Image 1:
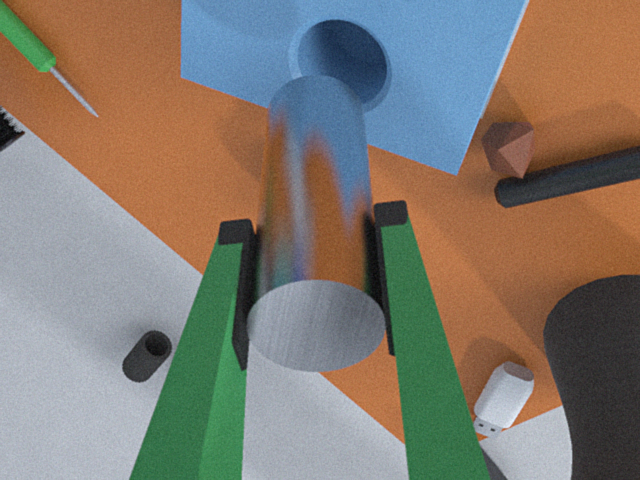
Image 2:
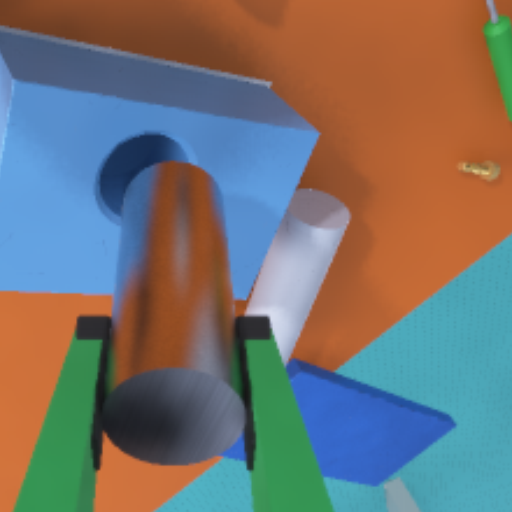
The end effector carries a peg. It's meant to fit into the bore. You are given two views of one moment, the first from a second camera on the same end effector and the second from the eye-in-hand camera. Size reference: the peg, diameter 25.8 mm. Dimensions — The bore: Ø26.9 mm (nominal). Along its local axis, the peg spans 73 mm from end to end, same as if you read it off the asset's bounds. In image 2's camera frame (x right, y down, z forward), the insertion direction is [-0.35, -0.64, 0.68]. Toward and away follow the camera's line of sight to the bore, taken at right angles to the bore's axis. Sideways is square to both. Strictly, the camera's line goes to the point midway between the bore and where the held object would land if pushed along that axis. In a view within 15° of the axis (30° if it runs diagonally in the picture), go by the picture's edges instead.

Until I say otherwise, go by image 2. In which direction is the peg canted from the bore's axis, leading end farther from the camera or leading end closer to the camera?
Farther
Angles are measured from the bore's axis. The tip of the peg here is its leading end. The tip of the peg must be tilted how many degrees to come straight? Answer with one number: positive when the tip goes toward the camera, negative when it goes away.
+12°
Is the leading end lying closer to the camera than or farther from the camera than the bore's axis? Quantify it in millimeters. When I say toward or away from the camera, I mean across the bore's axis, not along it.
Closer, 3.6 mm
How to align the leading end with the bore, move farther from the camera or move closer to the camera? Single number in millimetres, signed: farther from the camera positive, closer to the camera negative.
3.6
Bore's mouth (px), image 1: (339, 68)
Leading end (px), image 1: (315, 118)
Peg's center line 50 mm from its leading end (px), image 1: (315, 245)
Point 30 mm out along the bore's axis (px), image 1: (300, 124)
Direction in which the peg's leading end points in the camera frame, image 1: [0.00, -0.66, 0.75]
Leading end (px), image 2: (173, 207)
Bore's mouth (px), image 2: (147, 182)
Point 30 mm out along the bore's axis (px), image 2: (186, 240)
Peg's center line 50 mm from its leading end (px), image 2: (173, 335)
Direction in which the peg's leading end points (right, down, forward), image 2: [0.00, -0.66, 0.75]
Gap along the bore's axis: 20.7 mm
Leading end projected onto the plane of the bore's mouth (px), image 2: (147, 169)
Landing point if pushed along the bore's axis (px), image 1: (340, 81)
